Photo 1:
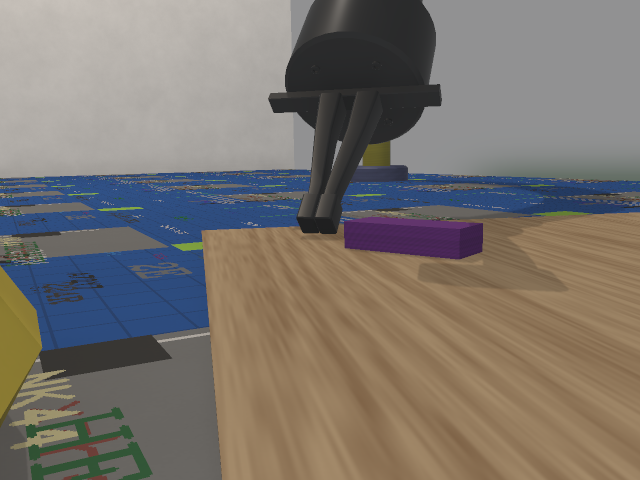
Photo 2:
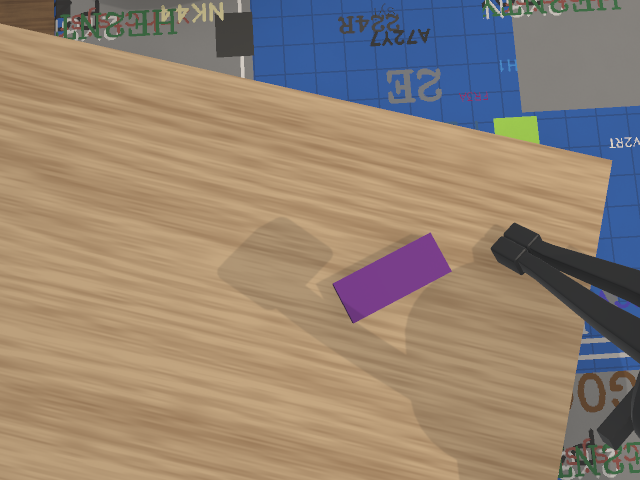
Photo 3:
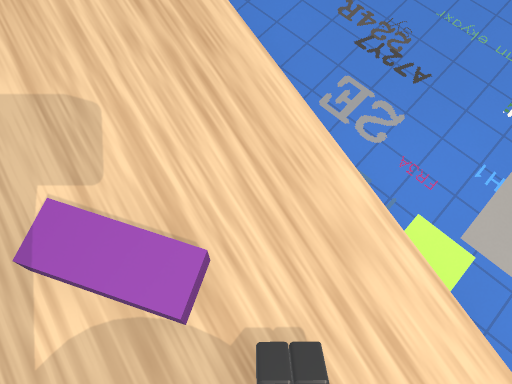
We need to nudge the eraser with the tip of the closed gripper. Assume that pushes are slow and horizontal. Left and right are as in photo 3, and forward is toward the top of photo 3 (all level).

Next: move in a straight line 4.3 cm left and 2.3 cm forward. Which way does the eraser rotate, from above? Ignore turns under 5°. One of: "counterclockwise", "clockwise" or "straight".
straight
